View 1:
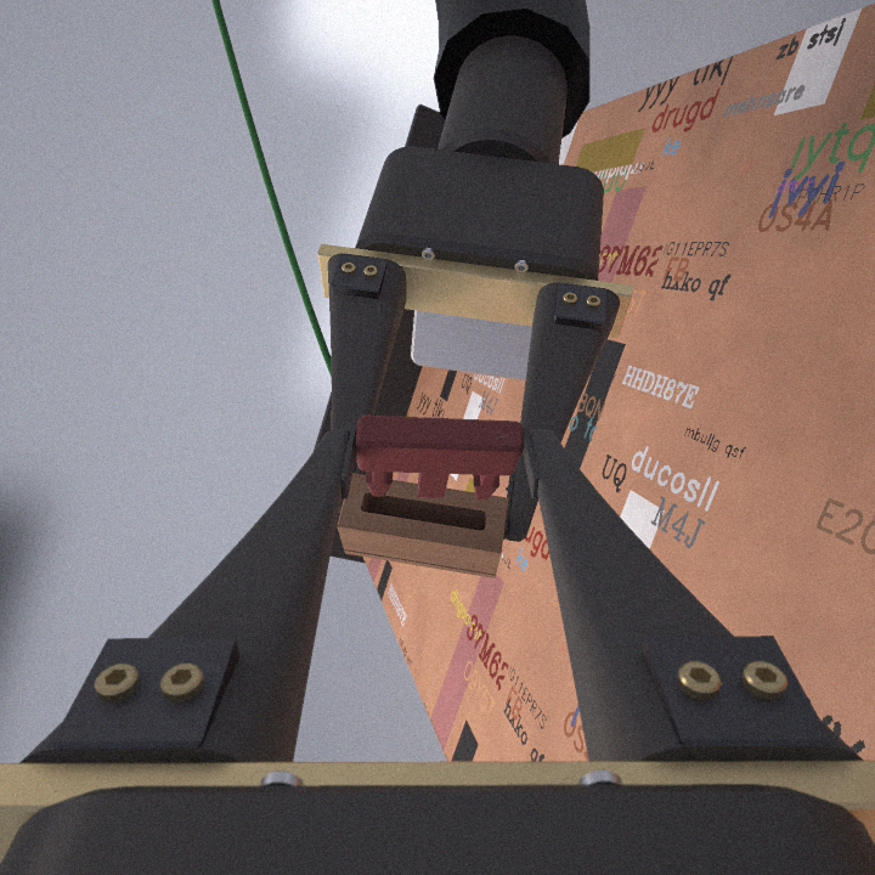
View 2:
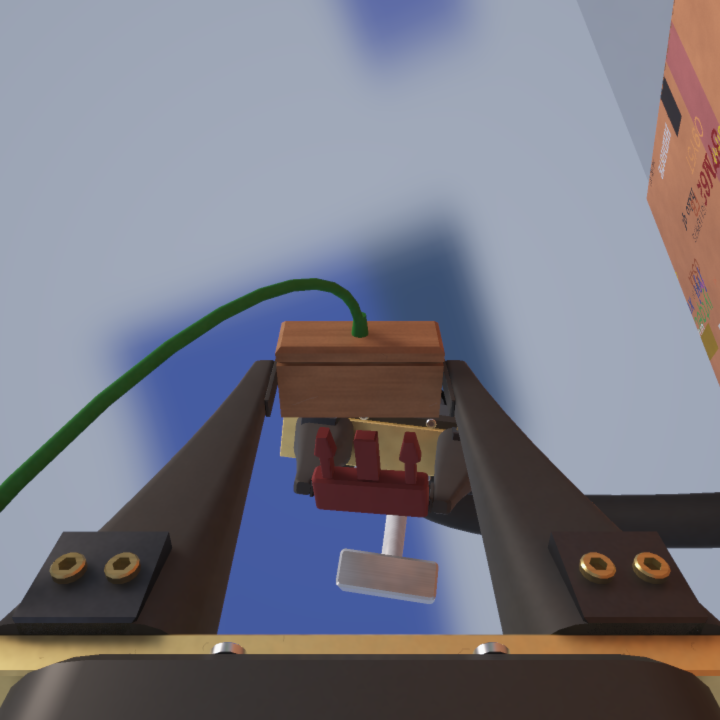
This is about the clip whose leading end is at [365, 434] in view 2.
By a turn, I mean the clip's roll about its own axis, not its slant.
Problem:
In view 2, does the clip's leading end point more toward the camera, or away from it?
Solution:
toward
